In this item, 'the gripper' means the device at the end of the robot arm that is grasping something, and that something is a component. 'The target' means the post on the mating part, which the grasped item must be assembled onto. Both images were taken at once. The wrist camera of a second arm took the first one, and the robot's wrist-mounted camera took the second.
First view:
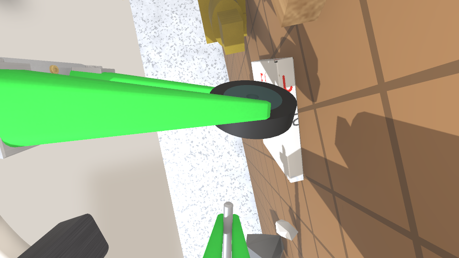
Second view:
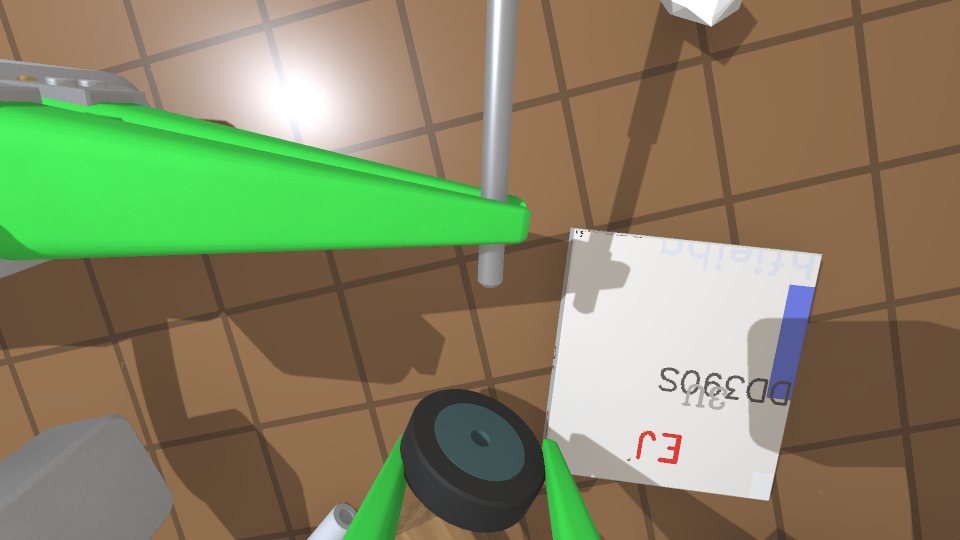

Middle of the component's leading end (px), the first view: [250, 115]

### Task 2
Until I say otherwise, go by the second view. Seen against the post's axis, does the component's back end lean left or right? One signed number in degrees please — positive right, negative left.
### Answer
-20

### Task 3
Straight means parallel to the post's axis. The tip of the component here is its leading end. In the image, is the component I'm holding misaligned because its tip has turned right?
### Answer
Yes
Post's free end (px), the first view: [228, 203]
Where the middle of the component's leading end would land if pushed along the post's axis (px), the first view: [245, 203]

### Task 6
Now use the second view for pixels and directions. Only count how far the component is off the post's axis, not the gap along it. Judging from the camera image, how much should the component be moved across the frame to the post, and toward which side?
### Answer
0.6 mm toward the right
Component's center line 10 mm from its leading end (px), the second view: [468, 461]
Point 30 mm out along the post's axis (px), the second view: [485, 393]

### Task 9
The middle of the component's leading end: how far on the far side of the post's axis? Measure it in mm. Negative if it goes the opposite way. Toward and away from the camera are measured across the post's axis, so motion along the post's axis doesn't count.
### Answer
10.0

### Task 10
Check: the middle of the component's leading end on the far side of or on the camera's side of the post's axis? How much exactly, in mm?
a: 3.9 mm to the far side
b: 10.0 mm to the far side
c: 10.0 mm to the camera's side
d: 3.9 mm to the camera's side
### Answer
b
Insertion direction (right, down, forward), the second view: [0.03, -0.93, -0.36]
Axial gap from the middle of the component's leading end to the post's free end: 53.4 mm
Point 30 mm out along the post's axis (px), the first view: [229, 155]
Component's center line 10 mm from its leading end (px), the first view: [252, 97]
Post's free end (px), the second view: [489, 285]
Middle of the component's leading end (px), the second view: [480, 438]
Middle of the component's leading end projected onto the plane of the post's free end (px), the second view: [487, 269]

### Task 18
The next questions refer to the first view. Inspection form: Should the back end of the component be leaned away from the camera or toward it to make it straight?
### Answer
The back end should be leaned 20° away from the camera.

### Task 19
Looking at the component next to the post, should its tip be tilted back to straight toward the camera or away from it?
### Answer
Its tip should be tilted back toward the camera.

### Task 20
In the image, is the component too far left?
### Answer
No

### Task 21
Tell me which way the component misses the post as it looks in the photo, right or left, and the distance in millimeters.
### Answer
Right, 10.0 millimeters
